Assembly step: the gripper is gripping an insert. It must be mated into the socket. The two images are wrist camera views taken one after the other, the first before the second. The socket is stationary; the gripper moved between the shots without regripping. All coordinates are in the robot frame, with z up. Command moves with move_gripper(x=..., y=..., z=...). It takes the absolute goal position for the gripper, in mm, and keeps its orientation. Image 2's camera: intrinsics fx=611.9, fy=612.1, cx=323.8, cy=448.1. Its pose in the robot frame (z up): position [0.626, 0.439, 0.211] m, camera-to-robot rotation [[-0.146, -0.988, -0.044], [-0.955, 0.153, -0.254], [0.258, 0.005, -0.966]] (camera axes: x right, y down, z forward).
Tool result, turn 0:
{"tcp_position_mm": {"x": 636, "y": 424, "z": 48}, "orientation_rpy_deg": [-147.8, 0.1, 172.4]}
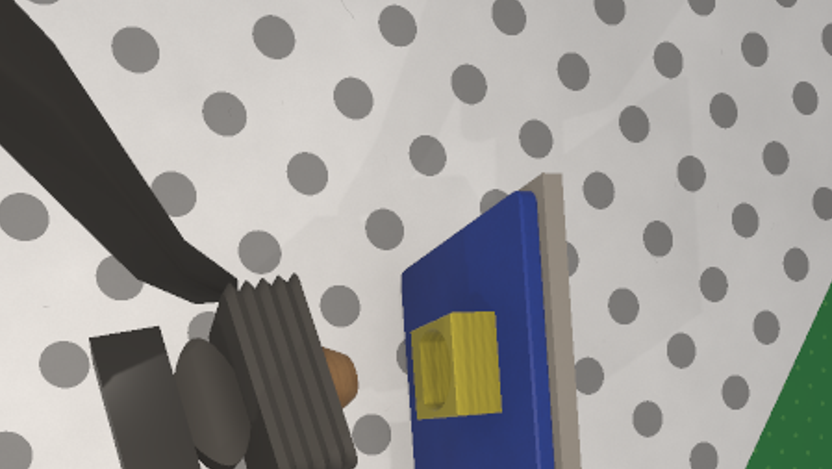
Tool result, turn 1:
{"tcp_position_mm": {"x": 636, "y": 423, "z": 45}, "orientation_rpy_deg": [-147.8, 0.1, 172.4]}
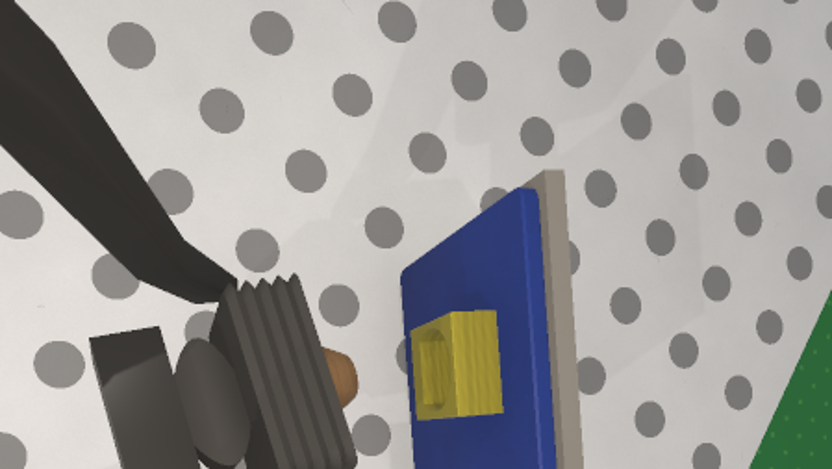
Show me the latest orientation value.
[-147.8, 0.1, 172.4]

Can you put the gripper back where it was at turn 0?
move_gripper(x=636, y=424, z=48)
